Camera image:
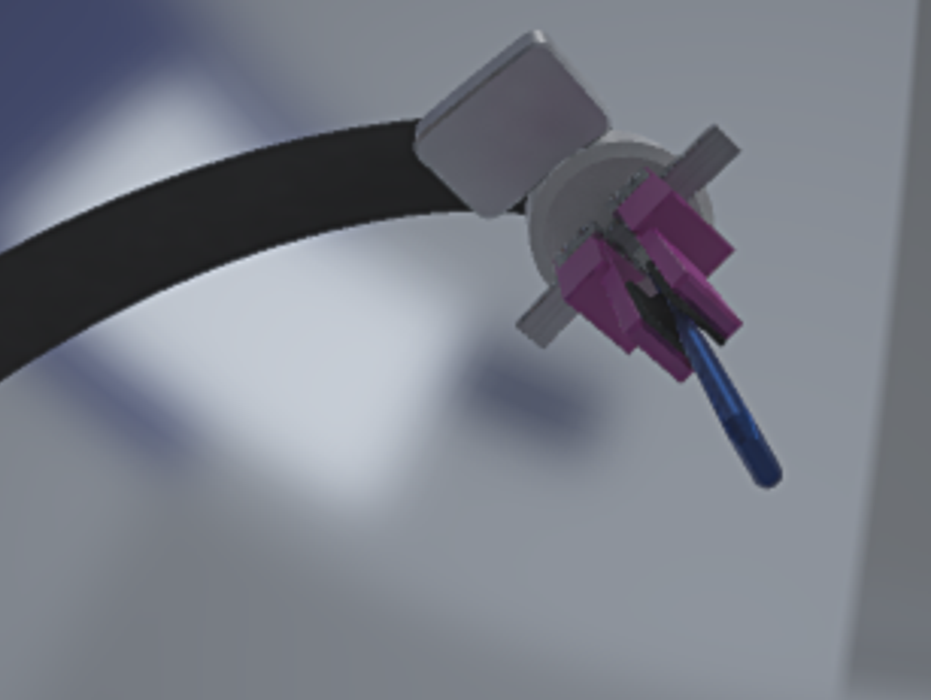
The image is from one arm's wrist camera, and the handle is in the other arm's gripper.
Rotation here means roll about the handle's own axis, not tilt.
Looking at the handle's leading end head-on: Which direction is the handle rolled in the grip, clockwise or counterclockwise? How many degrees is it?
Clockwise, 15.5 degrees
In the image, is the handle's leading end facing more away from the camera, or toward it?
Toward
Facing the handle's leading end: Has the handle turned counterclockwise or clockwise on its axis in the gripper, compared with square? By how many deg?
Clockwise, 15.5 degrees
